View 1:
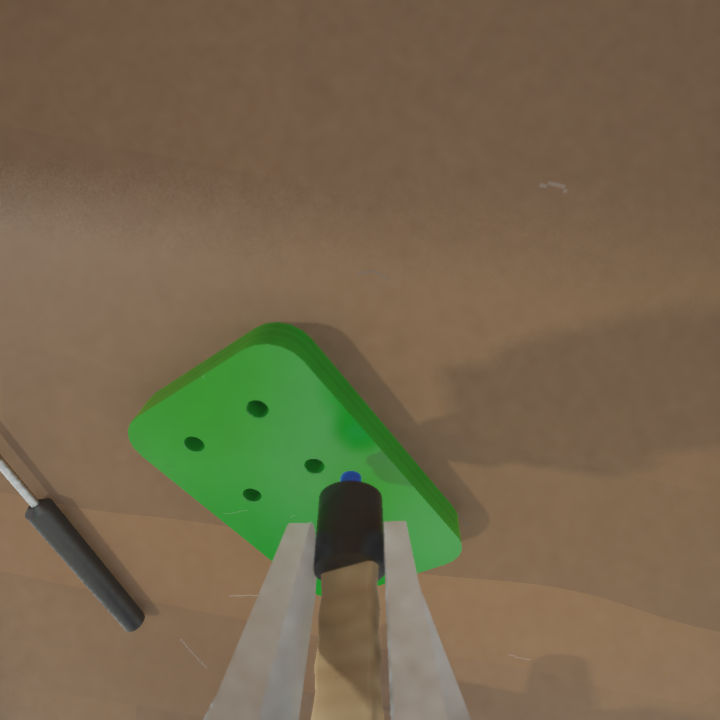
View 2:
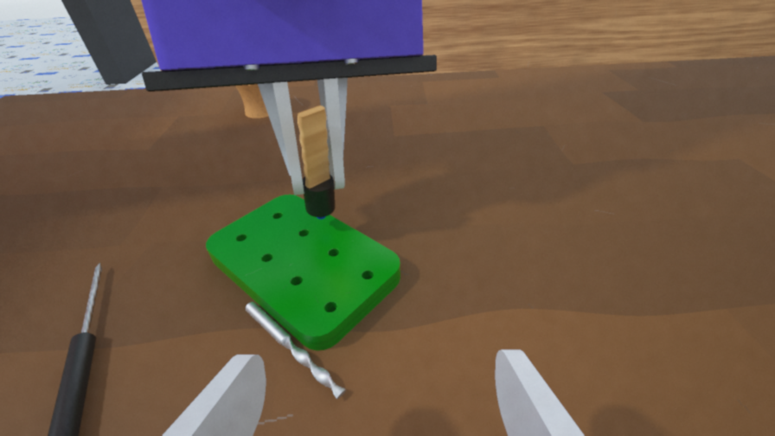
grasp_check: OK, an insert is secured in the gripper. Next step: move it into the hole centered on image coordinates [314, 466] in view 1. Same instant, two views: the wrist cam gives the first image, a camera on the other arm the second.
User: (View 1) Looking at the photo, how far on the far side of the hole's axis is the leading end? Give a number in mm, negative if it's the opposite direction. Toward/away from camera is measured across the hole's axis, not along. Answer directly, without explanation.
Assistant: -4.3
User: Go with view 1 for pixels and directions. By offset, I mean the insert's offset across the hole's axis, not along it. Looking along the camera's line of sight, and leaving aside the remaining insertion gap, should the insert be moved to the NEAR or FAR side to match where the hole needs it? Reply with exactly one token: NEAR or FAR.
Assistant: FAR
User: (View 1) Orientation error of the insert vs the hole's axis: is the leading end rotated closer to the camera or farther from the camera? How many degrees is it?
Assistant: 6° closer
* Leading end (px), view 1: [351, 476]
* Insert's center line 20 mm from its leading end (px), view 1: [349, 571]
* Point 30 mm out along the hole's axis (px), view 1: [286, 597]
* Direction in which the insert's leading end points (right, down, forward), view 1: [0.00, -0.63, 0.78]
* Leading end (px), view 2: [321, 215]
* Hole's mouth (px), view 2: [303, 232]
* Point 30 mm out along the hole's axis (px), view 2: [289, 176]
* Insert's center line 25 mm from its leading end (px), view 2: [317, 171]
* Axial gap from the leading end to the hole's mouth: 5.2 mm
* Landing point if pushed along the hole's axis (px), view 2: [323, 224]
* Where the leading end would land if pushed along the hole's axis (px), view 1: [353, 459]
